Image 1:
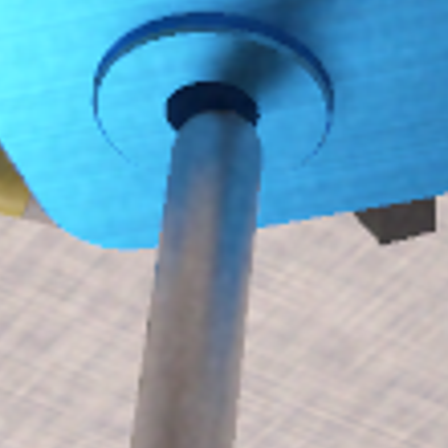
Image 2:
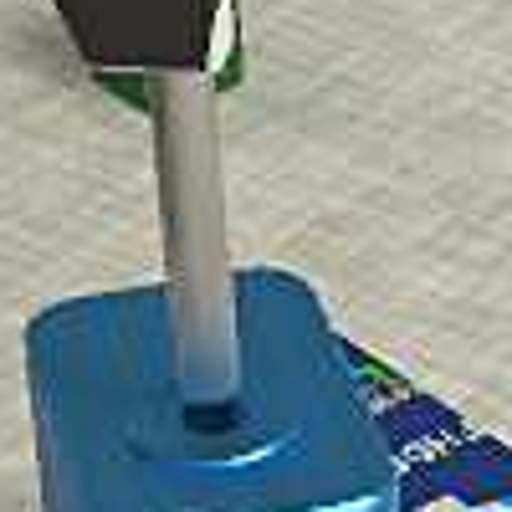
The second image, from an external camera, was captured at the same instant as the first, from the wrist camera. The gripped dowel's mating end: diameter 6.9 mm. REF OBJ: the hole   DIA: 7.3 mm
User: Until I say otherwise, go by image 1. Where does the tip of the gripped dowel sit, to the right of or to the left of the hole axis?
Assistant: right
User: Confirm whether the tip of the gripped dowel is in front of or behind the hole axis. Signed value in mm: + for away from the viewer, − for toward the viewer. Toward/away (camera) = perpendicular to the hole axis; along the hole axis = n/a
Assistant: -0.5
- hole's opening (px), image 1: (212, 113)
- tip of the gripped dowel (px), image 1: (221, 122)
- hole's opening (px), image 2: (214, 415)
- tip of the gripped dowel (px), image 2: (210, 401)
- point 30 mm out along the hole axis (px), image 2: (193, 171)
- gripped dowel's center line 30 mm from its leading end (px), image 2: (187, 159)
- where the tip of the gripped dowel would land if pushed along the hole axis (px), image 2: (211, 411)
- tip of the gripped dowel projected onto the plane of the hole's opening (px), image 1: (222, 109)
